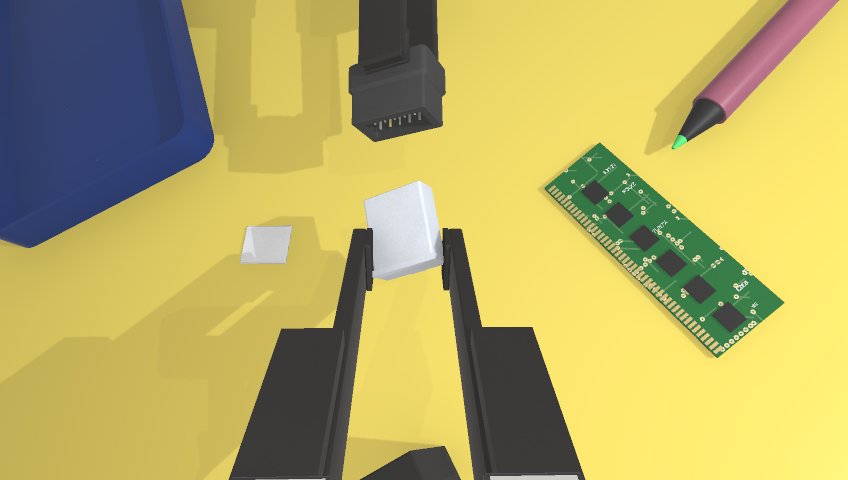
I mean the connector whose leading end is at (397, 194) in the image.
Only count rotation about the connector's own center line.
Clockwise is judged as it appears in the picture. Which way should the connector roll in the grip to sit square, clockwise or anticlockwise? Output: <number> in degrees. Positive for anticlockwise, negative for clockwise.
-28
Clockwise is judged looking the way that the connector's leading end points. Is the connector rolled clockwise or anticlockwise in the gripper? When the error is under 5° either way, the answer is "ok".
anticlockwise
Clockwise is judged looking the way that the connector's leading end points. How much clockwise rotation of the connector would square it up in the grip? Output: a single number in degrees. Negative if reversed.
28
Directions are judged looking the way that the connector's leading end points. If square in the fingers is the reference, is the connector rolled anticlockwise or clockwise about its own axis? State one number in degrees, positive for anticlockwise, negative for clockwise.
28
